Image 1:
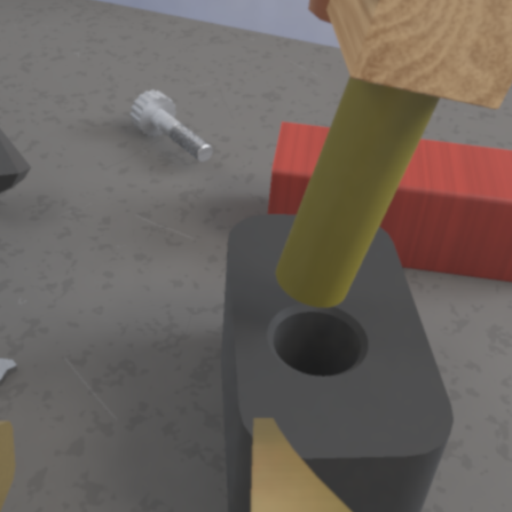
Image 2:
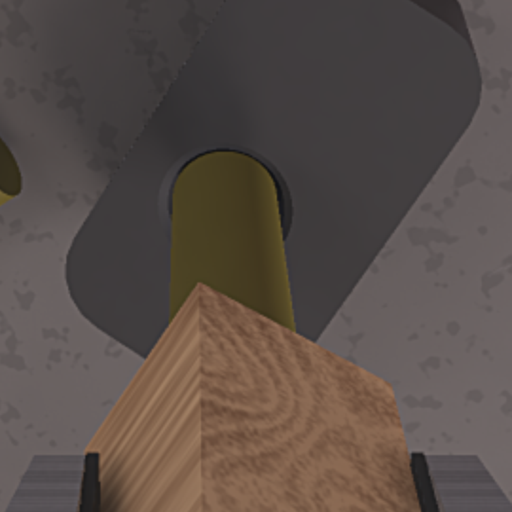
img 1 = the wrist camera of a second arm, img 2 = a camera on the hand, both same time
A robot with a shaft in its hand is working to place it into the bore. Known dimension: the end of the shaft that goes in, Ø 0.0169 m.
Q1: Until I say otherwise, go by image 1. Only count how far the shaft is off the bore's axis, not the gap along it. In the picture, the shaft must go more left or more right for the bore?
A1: More right
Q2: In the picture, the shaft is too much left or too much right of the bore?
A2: Too much left
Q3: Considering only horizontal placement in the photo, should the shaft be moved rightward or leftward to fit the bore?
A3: It should be moved rightward.
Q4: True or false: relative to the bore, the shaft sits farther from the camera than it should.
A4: True
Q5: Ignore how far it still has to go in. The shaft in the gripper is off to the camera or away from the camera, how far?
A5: Away from the camera, 5.4 mm.
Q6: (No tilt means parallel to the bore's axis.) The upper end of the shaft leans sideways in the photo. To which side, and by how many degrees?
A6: Right, 11°
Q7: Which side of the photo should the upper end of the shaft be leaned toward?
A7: The left.
